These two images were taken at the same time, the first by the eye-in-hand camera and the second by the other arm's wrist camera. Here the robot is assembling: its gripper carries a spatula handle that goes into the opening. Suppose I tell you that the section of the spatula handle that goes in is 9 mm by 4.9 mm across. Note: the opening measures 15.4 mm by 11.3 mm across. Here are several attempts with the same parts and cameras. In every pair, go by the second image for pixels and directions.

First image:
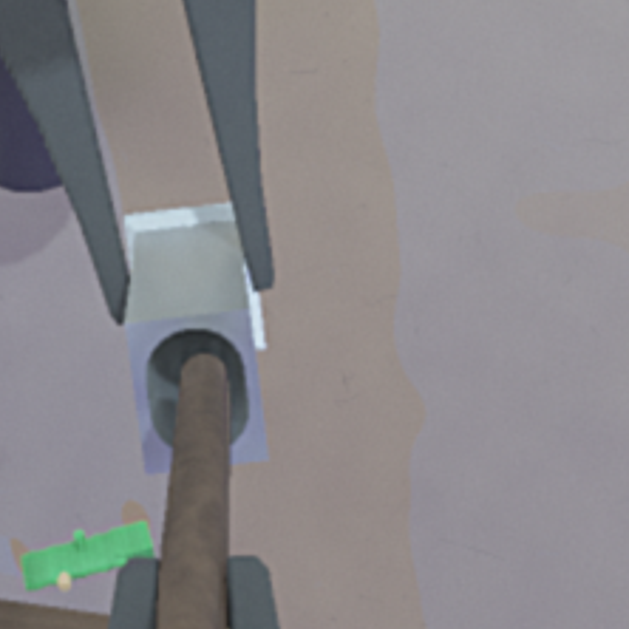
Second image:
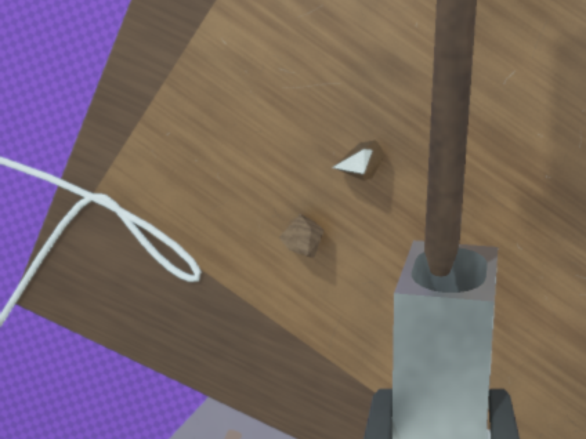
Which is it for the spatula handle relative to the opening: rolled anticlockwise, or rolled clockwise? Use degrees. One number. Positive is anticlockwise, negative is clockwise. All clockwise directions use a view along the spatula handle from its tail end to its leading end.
0
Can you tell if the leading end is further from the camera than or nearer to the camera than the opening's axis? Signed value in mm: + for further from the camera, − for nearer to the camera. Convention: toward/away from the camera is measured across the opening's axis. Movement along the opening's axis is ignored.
-1.4
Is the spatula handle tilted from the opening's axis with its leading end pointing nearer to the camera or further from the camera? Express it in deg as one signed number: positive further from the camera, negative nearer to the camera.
+4
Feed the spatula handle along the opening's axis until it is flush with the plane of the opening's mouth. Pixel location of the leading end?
(440, 272)

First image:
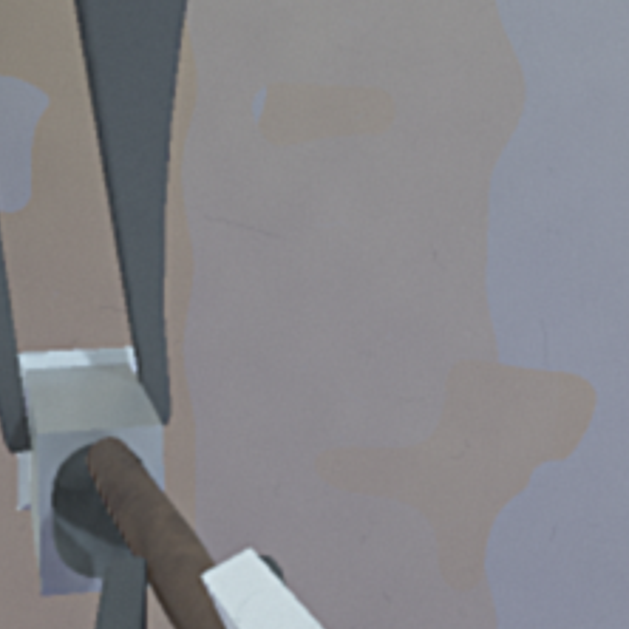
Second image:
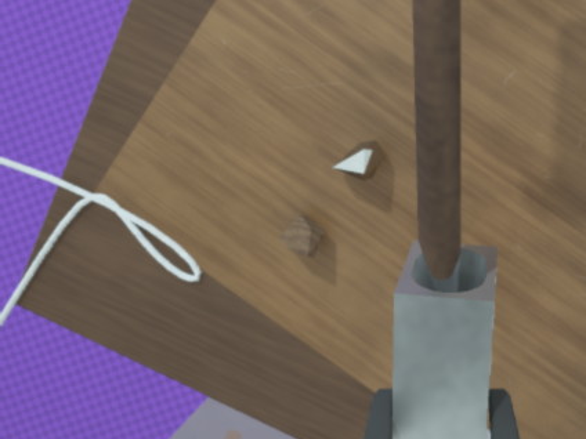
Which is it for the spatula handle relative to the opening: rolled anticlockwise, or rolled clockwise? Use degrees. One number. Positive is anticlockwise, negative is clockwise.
+24
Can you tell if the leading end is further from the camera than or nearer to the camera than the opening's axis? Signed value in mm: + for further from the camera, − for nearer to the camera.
-5.0
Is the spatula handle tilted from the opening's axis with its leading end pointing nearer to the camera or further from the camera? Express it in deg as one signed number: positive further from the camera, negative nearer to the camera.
+4
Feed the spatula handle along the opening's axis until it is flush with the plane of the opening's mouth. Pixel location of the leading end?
(439, 283)

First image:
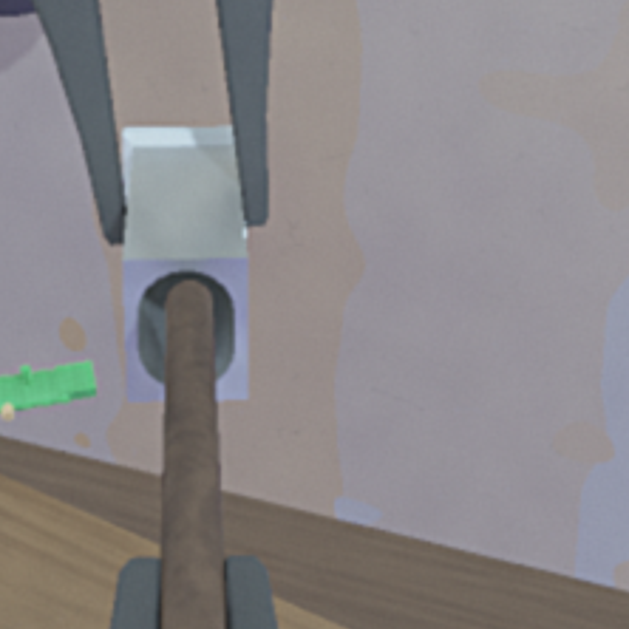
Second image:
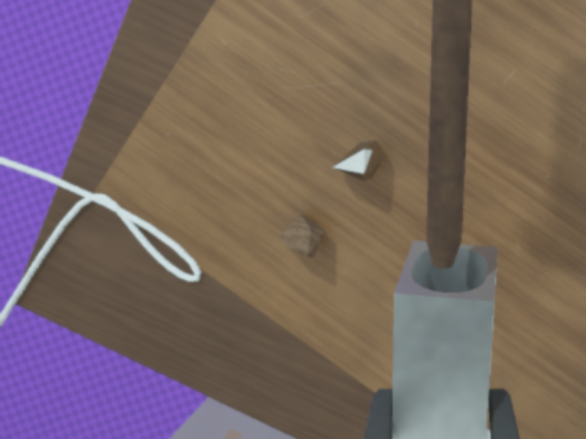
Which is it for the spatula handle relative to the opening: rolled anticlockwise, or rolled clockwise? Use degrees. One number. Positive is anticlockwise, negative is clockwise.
+3
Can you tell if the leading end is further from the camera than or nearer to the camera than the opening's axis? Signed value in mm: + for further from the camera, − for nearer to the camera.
-5.8
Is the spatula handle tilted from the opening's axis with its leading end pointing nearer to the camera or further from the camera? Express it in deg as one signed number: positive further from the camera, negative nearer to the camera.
0
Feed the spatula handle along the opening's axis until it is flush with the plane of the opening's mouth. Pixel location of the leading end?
(442, 286)

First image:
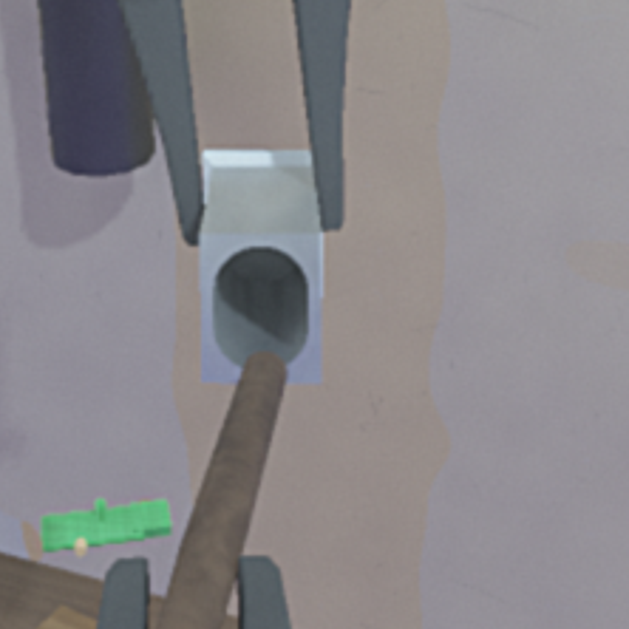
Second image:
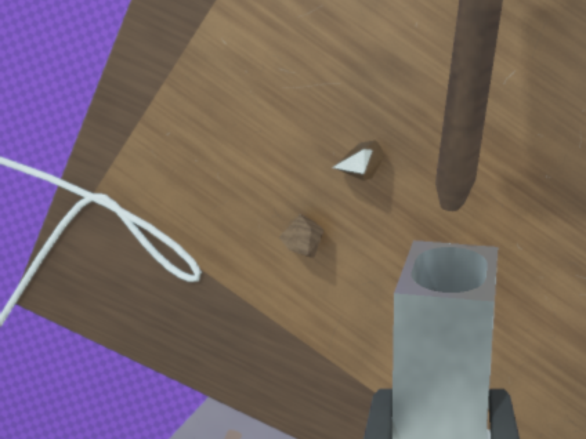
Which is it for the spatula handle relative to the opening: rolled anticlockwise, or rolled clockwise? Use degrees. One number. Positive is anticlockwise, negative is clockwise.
-15
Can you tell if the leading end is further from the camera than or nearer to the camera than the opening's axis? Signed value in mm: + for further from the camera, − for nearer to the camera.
+5.2
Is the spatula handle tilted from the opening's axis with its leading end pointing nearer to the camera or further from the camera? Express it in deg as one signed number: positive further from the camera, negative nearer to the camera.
+2
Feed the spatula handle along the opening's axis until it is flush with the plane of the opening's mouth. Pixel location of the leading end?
(450, 253)

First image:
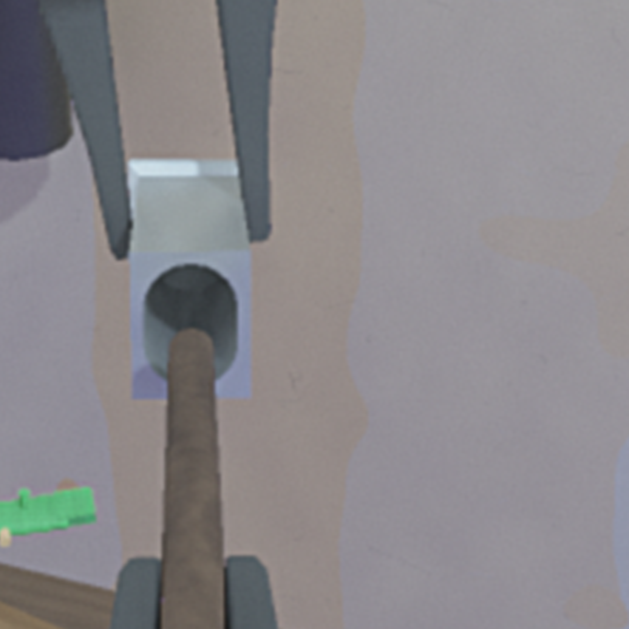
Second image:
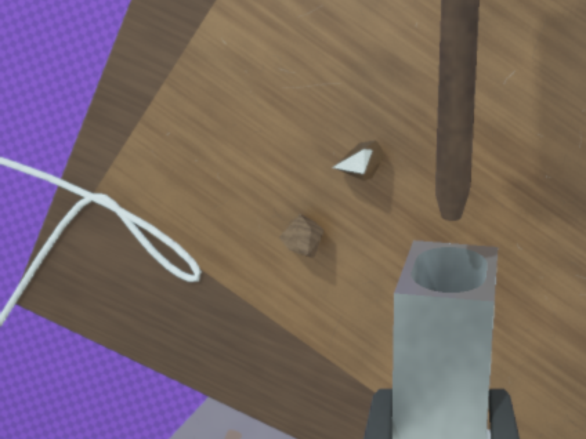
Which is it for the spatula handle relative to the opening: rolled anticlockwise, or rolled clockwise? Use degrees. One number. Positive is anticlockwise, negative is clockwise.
0
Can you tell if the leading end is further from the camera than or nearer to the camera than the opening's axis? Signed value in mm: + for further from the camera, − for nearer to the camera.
0.0
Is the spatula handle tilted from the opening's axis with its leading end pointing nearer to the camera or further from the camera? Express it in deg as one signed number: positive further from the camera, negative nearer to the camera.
0
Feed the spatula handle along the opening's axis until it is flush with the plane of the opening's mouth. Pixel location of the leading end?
(450, 268)

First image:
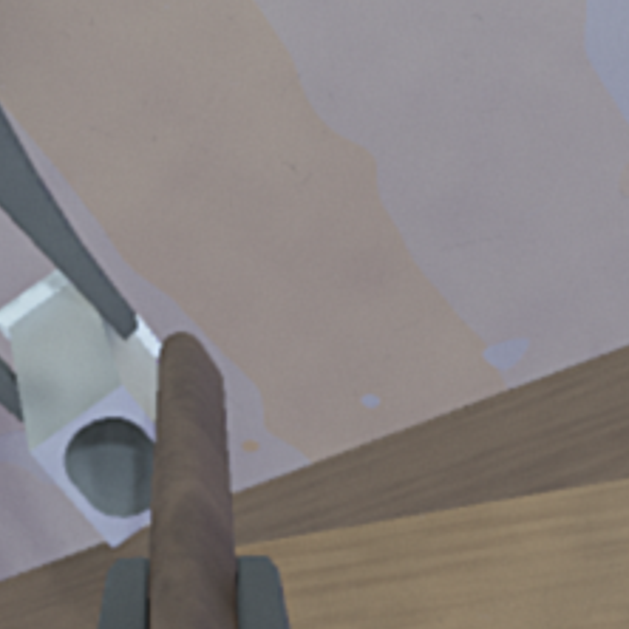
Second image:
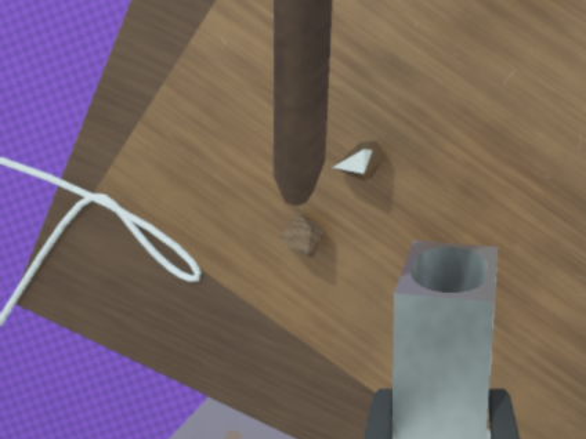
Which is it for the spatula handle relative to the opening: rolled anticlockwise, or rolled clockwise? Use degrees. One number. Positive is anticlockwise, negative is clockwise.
-2
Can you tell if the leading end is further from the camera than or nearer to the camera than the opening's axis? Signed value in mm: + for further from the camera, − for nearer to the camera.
-12.2
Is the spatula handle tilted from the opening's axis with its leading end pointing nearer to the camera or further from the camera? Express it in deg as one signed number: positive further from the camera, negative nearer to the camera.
+12
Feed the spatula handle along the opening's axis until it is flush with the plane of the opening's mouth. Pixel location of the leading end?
(302, 310)
